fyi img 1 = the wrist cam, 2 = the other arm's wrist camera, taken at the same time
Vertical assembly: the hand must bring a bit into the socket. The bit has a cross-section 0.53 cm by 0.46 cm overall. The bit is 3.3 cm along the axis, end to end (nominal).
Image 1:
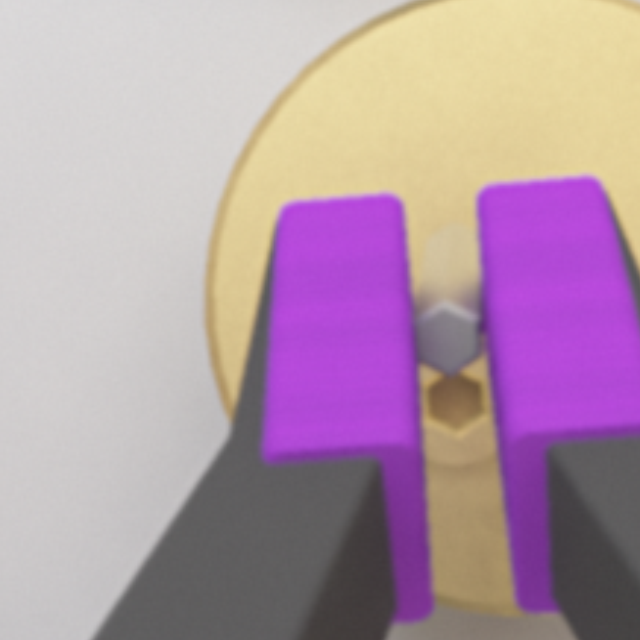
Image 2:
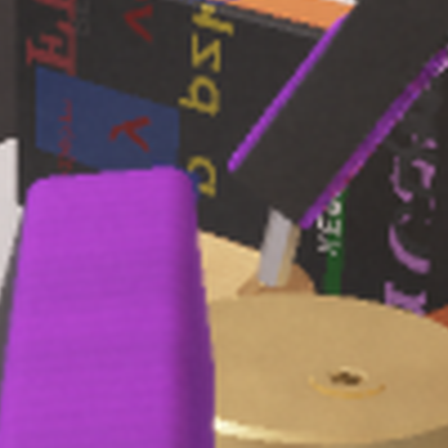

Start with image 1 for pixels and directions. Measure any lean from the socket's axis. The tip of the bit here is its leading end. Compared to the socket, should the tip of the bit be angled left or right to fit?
Left.

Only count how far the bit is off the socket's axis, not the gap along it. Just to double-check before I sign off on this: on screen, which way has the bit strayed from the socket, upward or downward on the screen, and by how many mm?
Upward, 14 mm

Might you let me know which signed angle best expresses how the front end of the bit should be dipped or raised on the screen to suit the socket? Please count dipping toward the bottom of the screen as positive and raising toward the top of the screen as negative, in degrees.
+12°

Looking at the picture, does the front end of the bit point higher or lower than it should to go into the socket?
higher
